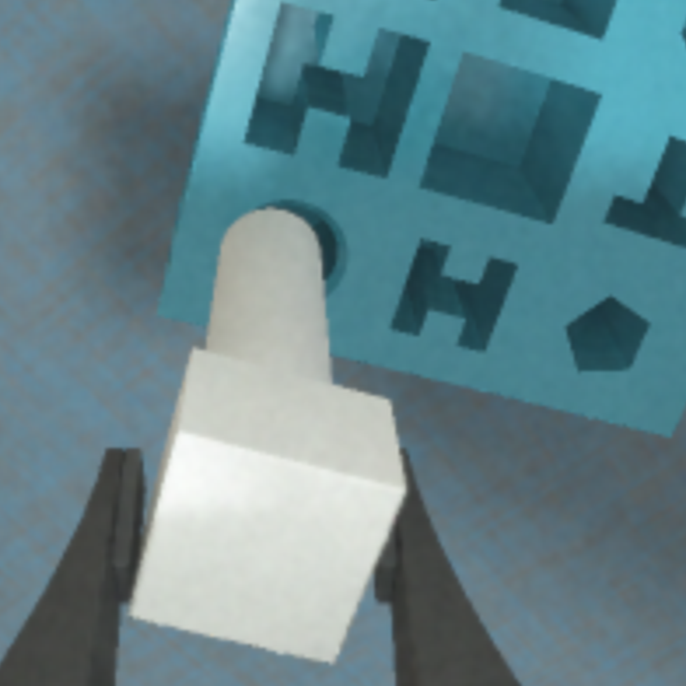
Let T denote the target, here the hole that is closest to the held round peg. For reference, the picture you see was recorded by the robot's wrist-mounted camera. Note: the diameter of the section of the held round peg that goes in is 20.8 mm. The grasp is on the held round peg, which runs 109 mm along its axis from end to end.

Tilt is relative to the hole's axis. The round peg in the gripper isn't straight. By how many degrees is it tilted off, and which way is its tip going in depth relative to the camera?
4°, tip away from the camera

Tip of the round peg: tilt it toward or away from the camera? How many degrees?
Toward, 4°

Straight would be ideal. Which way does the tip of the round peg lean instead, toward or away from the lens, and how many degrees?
Away from the lens, 4°

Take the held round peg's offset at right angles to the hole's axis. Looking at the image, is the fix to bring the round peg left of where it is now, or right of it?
The fix is to bring it right.
